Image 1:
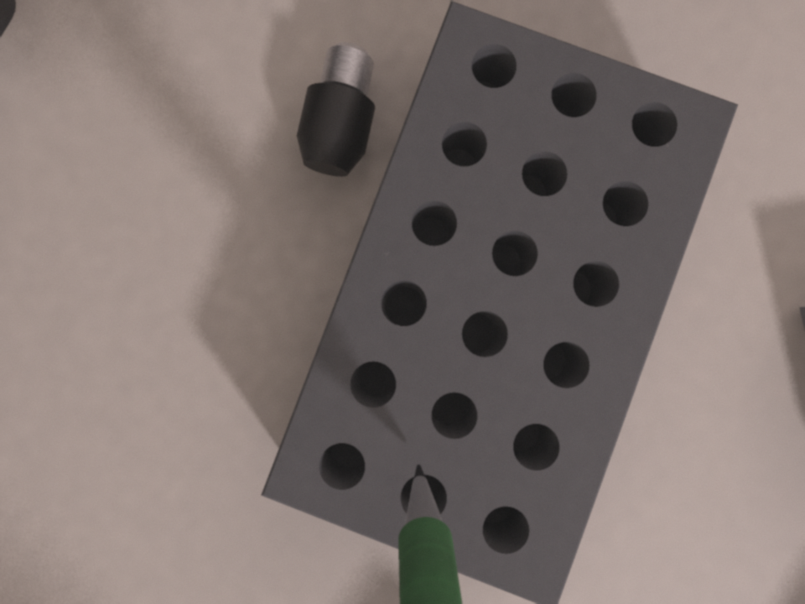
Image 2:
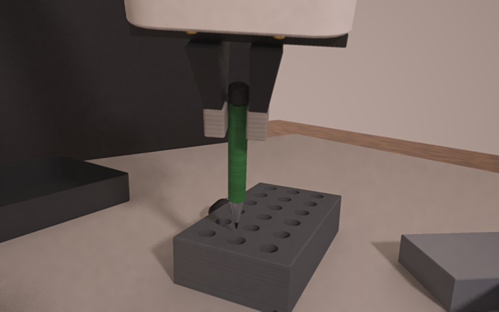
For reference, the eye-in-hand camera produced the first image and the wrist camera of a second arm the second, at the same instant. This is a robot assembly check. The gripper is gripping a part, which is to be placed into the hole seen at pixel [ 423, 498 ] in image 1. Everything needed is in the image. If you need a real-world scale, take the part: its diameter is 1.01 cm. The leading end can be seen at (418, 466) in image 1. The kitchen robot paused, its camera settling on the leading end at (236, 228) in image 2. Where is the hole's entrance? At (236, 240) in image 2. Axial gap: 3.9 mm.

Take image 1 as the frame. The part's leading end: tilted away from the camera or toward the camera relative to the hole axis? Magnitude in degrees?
toward, 20 degrees

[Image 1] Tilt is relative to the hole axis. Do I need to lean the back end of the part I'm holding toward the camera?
Yes.

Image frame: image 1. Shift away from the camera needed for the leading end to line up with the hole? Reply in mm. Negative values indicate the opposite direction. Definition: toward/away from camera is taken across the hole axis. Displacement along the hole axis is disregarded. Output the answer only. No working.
8

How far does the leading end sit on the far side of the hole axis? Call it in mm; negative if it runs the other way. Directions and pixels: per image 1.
-8

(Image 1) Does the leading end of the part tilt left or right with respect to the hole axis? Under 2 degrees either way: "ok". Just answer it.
ok

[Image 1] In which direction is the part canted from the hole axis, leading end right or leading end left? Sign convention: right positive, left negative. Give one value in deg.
-1
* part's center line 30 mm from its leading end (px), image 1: (427, 565)
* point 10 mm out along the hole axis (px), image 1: (424, 512)
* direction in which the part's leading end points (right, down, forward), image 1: [-0.02, -0.29, 0.96]
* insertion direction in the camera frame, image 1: [0.01, 0.04, 1.00]
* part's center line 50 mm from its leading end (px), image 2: (237, 159)
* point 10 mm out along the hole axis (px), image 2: (236, 224)
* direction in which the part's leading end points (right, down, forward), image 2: [-0.03, 0.84, 0.54]
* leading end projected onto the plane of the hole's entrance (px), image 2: (236, 234)
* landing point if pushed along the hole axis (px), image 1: (418, 462)
